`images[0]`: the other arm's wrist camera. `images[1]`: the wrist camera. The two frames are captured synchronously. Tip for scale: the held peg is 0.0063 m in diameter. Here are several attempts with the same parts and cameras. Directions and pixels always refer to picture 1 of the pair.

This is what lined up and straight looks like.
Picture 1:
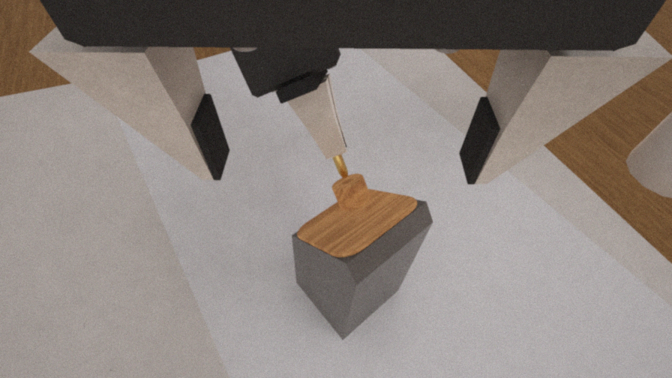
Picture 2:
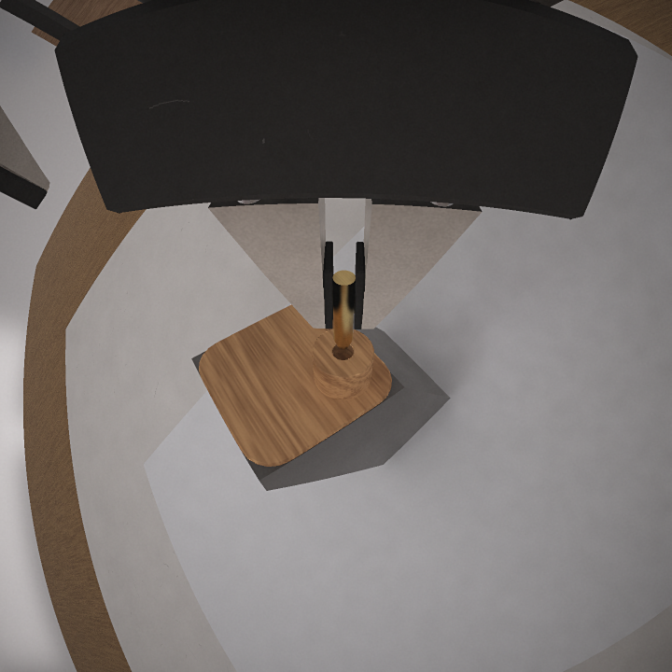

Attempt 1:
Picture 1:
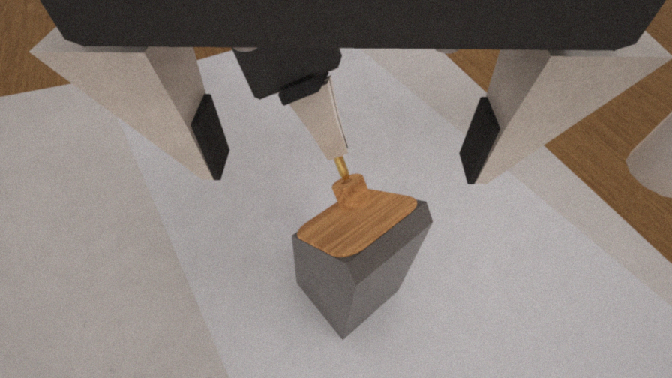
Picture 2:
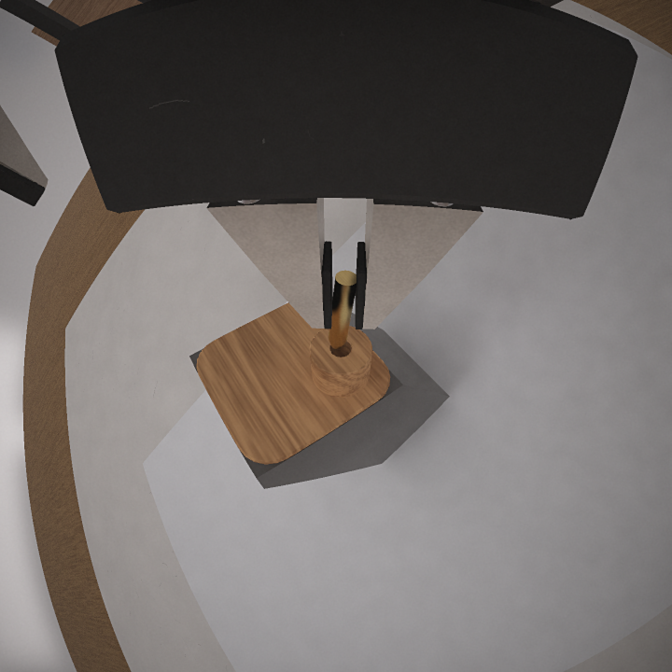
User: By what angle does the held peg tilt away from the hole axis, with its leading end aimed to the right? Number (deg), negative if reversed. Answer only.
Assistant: -1

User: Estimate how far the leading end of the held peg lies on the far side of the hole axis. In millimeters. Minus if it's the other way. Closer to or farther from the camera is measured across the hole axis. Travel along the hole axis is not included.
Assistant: -1.5
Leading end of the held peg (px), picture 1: [346, 179]
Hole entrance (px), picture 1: [347, 181]
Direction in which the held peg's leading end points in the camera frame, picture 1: [0.36, 0.90, 0.26]

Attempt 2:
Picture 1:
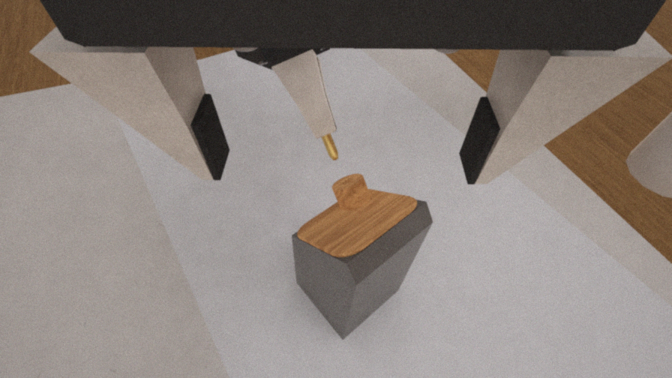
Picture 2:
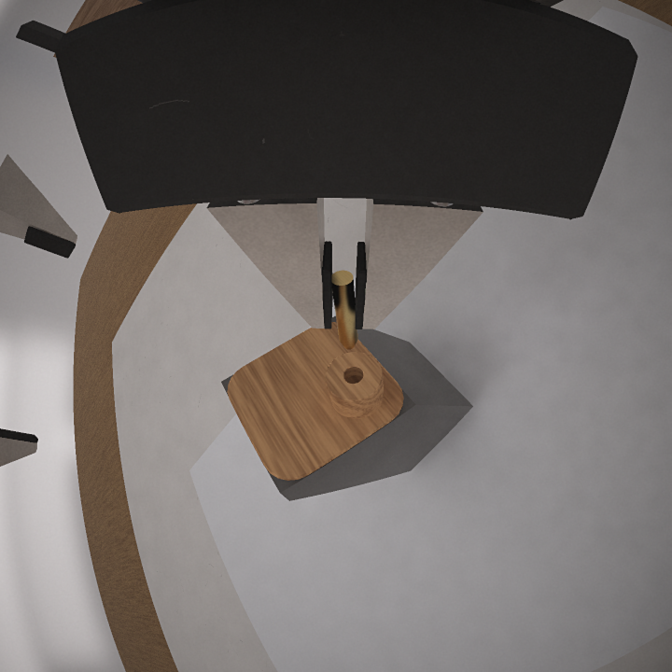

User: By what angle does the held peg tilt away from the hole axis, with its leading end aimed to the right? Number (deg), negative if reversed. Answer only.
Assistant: 0

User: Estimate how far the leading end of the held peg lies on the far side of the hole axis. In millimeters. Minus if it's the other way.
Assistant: 0.3
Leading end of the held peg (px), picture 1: [335, 159]
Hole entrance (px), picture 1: [347, 181]
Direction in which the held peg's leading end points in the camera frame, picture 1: [0.37, 0.88, 0.31]

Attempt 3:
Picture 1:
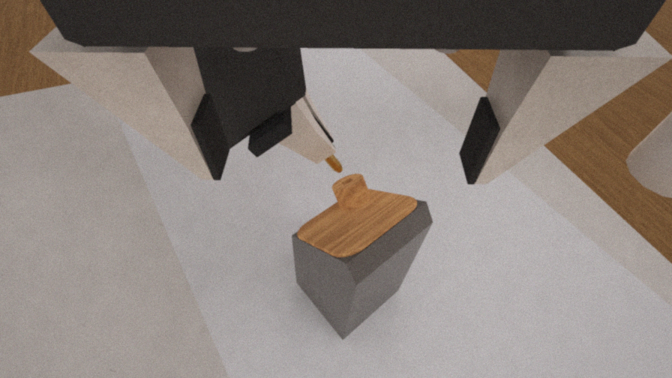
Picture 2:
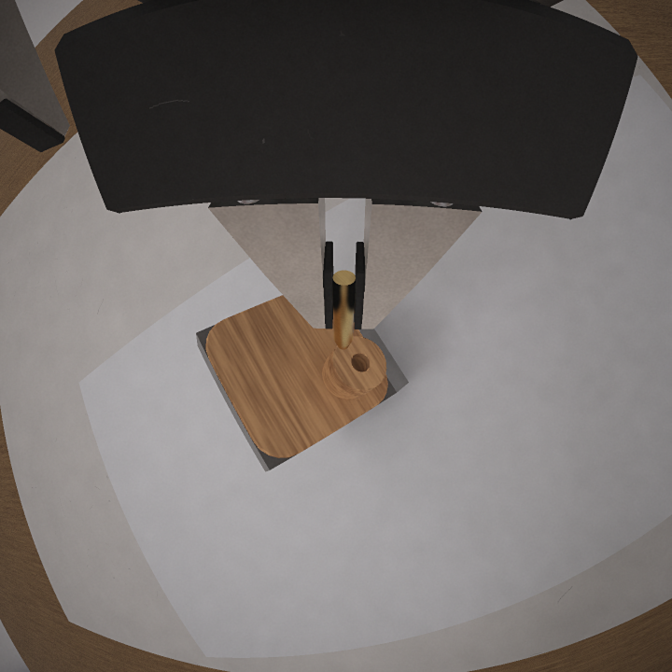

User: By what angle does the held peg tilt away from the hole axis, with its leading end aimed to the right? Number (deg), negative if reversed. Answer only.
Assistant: 15

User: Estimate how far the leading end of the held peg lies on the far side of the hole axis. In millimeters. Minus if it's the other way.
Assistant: -10.9
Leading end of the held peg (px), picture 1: [340, 170]
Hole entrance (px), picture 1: [347, 181]
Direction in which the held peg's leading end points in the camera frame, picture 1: [0.55, 0.61, 0.57]
